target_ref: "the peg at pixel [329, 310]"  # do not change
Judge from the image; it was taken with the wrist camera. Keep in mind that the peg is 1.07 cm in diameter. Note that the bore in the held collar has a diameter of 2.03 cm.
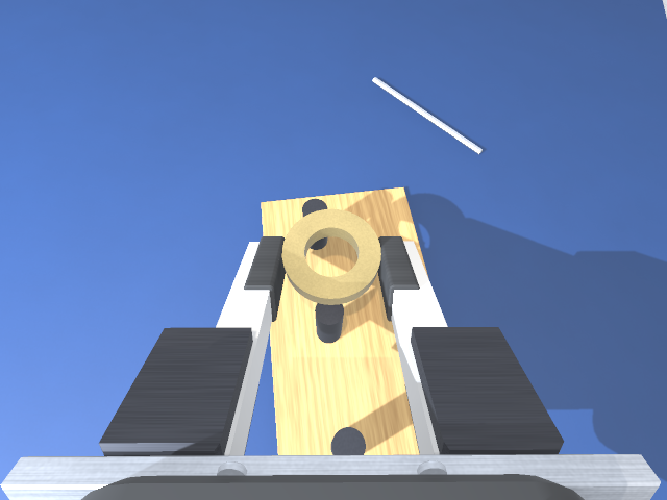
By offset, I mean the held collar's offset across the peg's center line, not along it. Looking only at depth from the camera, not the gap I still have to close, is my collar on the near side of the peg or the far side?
It's on the far side.
